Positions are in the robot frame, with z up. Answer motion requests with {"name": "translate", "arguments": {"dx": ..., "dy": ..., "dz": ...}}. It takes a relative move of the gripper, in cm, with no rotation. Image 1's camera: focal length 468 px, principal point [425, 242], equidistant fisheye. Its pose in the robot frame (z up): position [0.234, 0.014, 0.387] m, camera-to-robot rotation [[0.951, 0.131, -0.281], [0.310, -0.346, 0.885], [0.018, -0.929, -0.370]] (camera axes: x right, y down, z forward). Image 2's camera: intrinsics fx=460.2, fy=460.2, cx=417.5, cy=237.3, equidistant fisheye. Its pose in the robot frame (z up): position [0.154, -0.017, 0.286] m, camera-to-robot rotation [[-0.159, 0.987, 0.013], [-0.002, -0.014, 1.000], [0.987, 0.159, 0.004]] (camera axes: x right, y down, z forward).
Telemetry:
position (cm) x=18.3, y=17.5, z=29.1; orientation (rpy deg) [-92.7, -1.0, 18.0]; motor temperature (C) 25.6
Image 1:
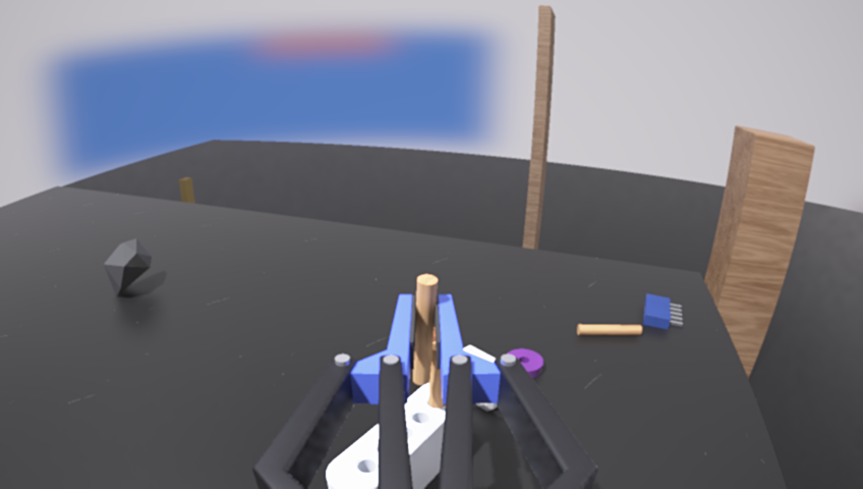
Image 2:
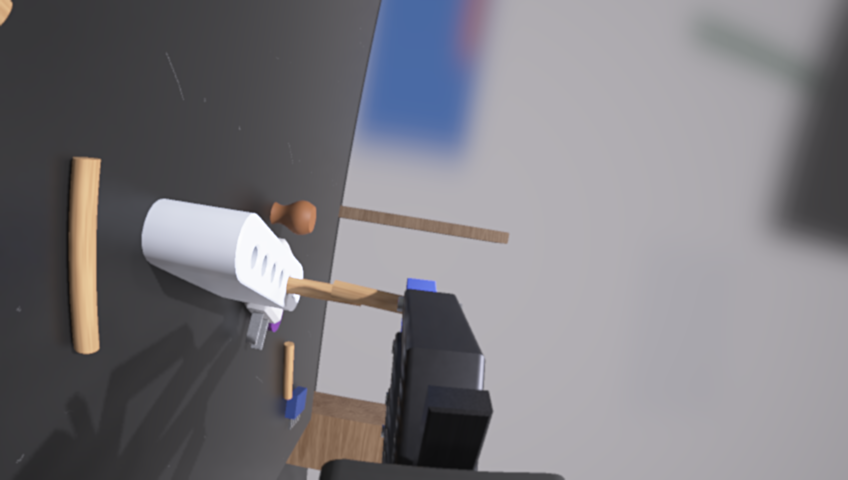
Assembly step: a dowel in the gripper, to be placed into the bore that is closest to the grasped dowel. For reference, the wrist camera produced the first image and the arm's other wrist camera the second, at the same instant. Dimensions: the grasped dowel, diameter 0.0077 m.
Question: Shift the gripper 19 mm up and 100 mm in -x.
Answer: {"name": "translate", "arguments": {"dx": -10.0, "dy": 0.0, "dz": 1.9}}
